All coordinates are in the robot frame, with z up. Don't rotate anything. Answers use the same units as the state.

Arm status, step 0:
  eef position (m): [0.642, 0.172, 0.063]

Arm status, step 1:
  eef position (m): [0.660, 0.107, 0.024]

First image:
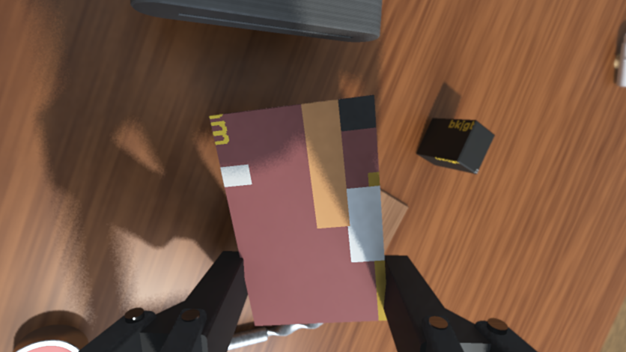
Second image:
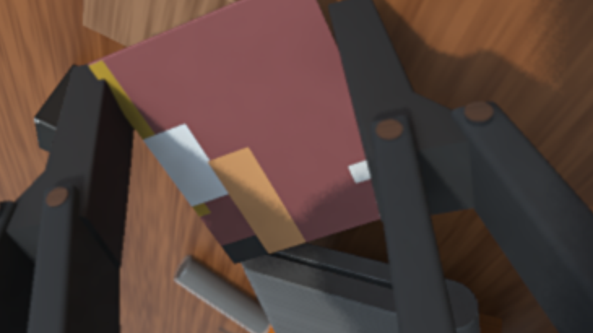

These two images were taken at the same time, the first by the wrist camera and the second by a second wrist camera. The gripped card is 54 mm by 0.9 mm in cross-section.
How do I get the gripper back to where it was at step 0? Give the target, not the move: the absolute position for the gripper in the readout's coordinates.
[0.642, 0.172, 0.063]
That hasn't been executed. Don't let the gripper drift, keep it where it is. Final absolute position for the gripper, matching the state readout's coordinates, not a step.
[0.660, 0.107, 0.024]
